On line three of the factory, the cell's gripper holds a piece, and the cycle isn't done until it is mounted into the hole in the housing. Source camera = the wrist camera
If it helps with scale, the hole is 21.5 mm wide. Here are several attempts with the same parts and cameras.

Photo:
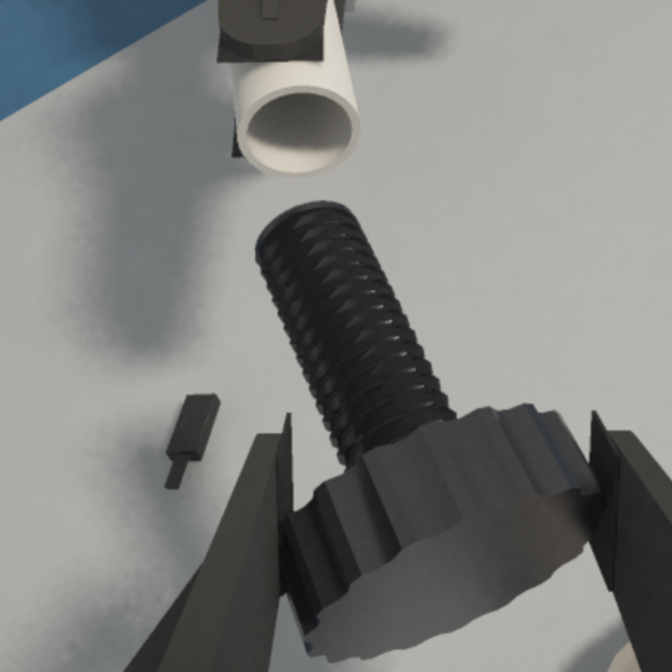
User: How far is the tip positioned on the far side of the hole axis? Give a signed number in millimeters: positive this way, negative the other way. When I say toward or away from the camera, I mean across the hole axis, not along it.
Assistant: -3.1
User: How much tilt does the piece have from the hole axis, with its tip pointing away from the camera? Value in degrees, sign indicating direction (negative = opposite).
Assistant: -4

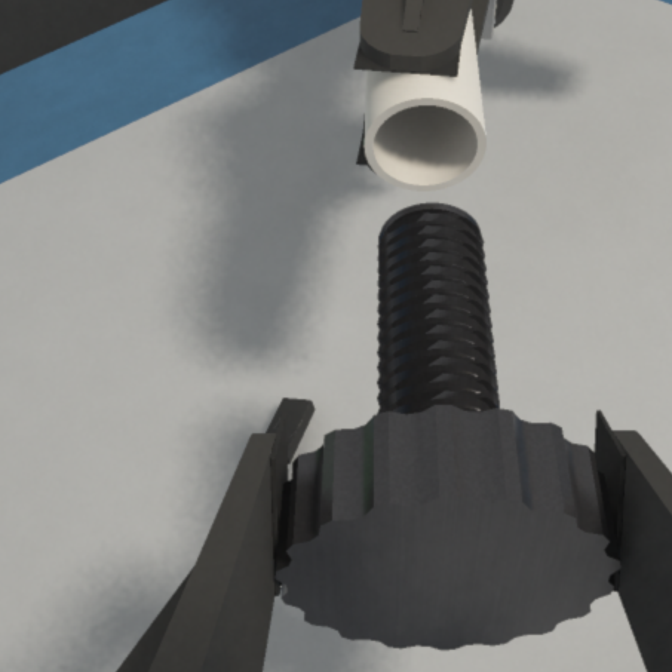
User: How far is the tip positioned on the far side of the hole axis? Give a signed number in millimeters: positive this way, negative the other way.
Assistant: 0.0
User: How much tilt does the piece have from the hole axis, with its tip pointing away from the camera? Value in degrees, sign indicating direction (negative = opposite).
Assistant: 0

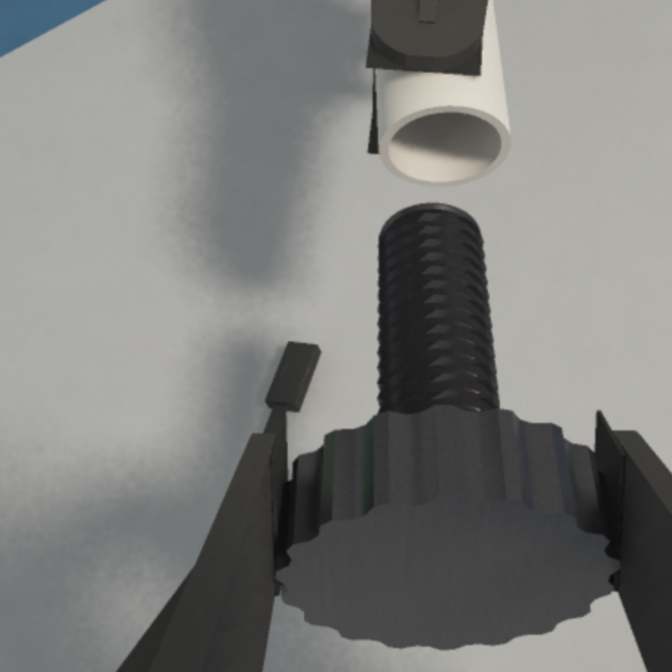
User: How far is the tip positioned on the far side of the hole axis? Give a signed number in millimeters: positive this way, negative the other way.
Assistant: 6.6
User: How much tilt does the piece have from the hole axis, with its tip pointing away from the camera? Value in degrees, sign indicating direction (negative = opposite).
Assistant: 12

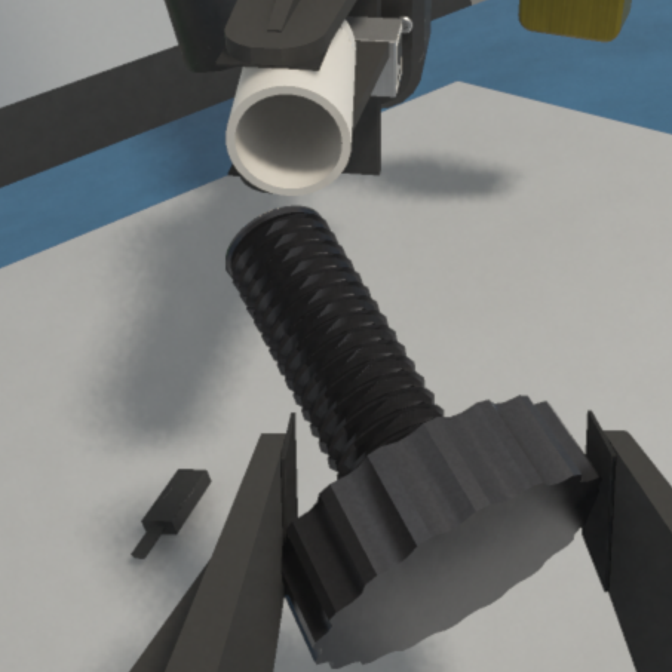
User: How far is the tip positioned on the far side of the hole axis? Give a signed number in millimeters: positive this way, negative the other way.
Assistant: 4.2
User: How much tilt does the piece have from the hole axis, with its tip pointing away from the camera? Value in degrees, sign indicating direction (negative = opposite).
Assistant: -12
